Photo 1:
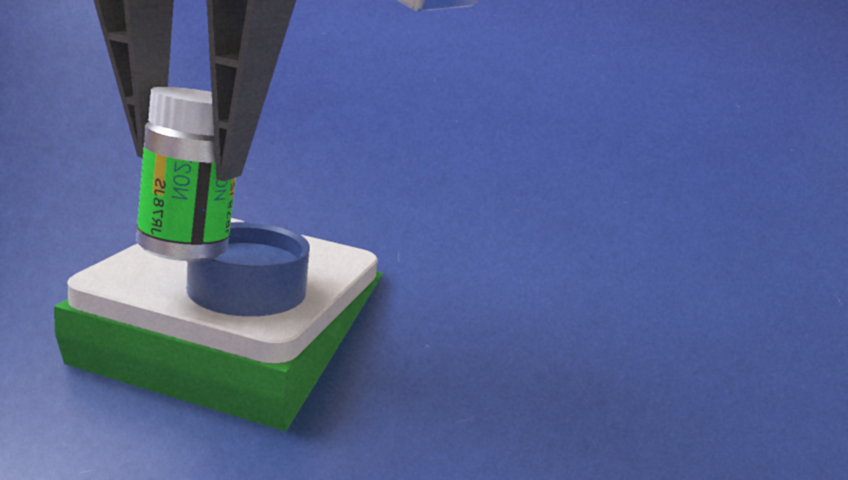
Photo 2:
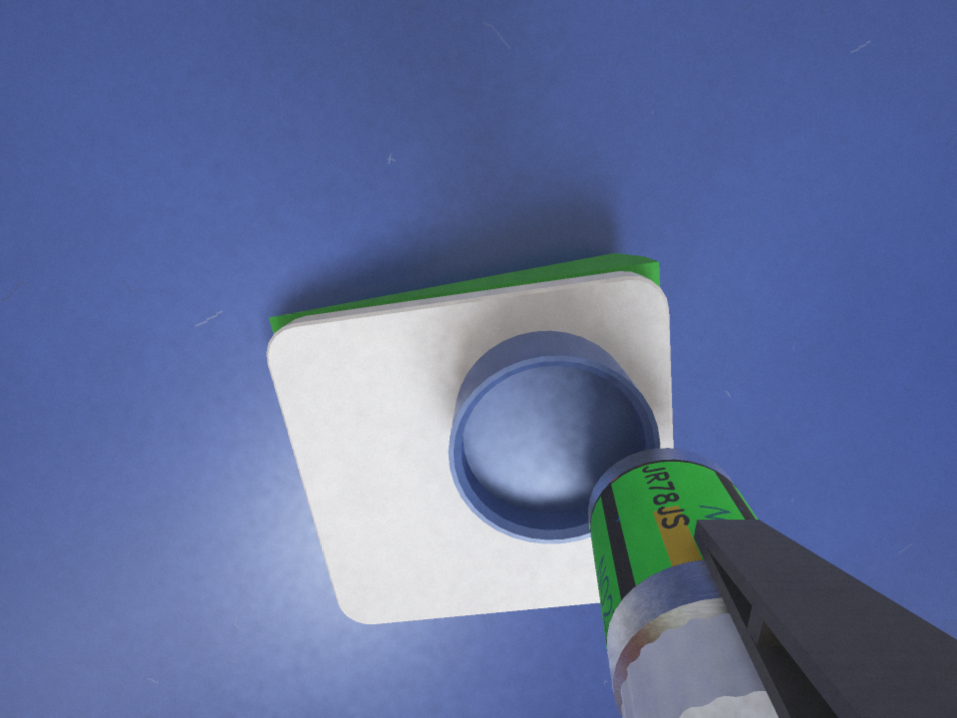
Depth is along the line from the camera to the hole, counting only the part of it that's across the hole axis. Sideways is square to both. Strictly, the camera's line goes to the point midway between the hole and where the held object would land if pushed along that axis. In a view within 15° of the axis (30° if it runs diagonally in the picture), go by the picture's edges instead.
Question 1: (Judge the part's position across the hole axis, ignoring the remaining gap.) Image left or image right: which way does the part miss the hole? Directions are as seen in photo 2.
Image right
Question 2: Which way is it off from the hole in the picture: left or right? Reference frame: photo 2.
Right
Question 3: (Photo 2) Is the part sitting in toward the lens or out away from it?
out
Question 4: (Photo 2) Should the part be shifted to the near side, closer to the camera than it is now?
Yes
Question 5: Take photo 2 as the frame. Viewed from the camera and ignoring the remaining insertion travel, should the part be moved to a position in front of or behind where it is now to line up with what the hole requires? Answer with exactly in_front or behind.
in_front
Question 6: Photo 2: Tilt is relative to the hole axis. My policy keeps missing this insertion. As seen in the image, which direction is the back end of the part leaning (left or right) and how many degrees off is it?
Left, 5 degrees
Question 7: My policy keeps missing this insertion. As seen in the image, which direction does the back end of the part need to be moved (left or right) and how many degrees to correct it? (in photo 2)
Right, 5 degrees
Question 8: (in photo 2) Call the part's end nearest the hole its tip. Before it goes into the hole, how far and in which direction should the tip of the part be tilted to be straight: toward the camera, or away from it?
3° toward the camera
